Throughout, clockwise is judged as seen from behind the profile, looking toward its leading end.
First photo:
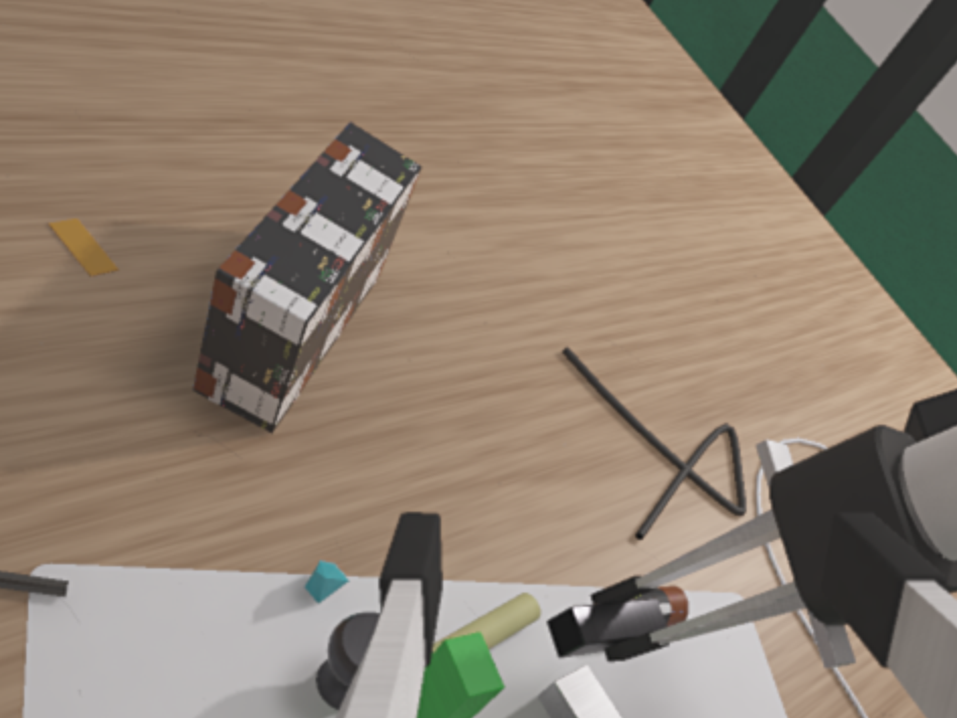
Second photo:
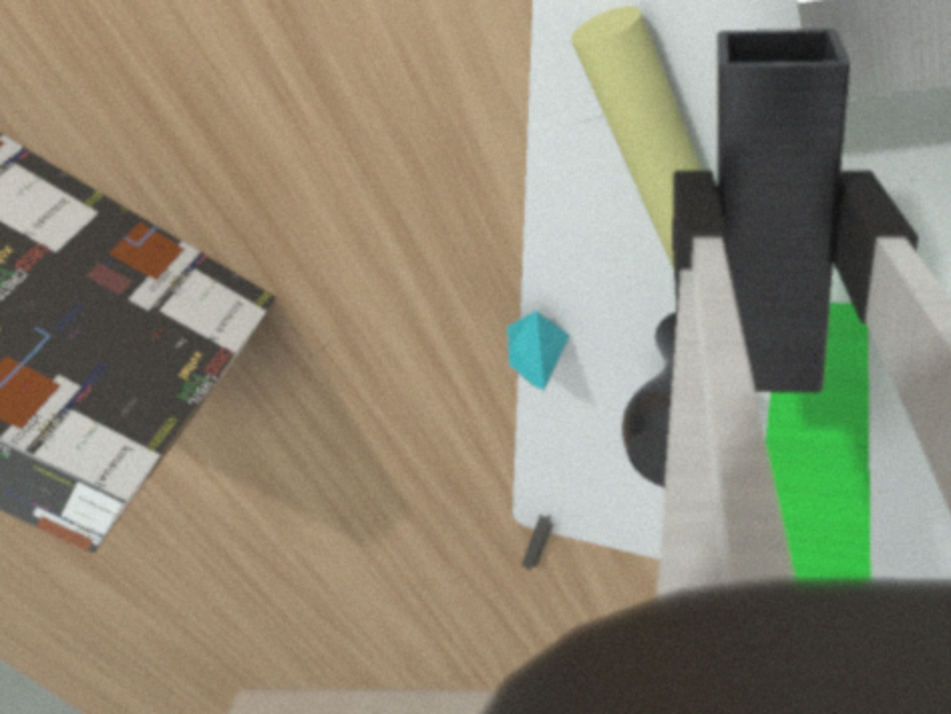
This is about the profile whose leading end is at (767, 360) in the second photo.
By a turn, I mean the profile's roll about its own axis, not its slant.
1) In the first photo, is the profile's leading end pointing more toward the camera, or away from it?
toward
